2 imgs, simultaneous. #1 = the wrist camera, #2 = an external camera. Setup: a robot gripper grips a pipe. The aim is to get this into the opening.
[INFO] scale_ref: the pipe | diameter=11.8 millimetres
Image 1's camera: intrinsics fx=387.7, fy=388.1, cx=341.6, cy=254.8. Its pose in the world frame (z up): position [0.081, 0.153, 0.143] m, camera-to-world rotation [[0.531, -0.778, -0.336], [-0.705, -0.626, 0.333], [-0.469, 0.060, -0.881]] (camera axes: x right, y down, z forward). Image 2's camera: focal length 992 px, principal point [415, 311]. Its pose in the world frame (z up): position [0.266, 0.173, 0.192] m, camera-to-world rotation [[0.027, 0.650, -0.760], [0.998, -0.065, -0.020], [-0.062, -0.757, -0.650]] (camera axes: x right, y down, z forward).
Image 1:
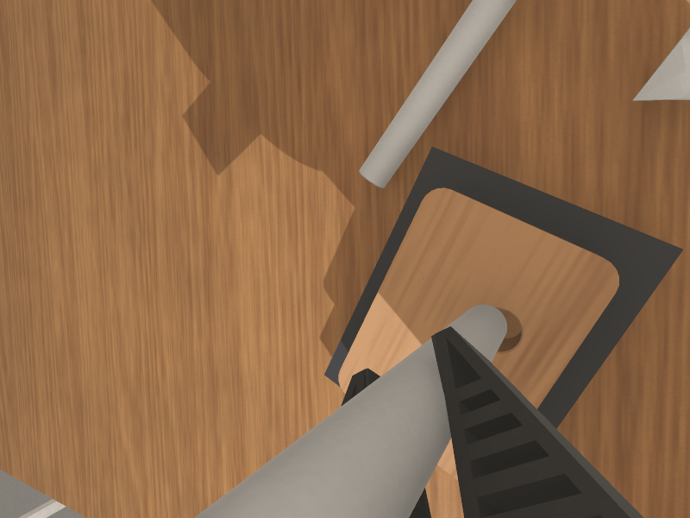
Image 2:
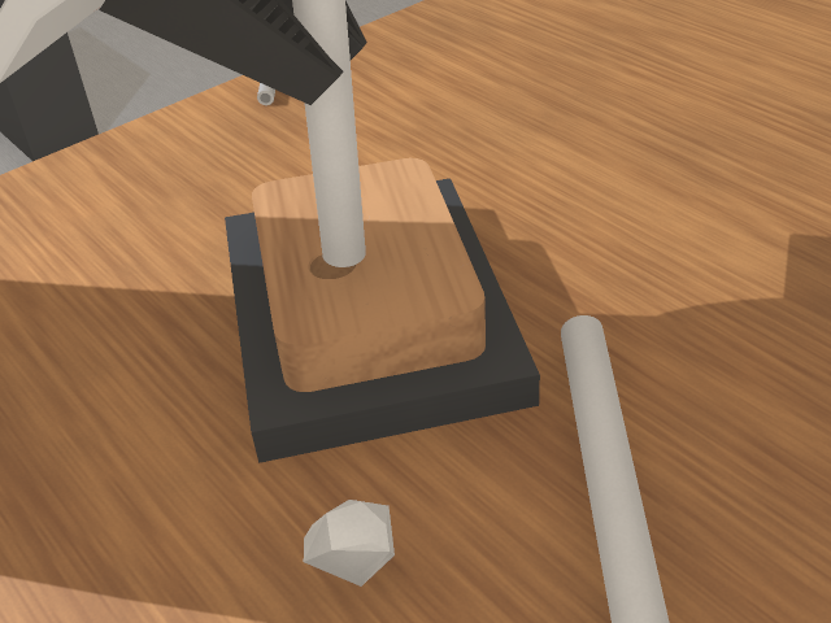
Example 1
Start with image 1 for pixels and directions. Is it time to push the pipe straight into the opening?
Not yet. Tilt the pipe's rear end 2° down in the image, pivoting on its tip. Move the pipe 3.1 mm right and 1.8 mm down in the image. Then slide it straight in.
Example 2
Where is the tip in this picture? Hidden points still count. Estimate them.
[484, 325]
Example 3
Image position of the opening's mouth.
[497, 330]
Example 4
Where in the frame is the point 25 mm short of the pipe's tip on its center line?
[467, 345]
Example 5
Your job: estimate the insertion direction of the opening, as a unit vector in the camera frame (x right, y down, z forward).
[0.47, -0.06, 0.88]
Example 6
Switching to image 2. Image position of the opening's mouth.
[332, 264]
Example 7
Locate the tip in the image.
[344, 253]
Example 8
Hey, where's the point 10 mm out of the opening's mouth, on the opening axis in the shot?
[328, 234]
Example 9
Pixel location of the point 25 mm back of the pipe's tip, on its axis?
[336, 177]
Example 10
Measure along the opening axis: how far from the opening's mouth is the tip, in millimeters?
3.1 mm
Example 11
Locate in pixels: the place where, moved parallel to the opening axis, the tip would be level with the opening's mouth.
[345, 262]
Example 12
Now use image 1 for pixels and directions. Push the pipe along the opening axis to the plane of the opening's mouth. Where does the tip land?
[486, 323]
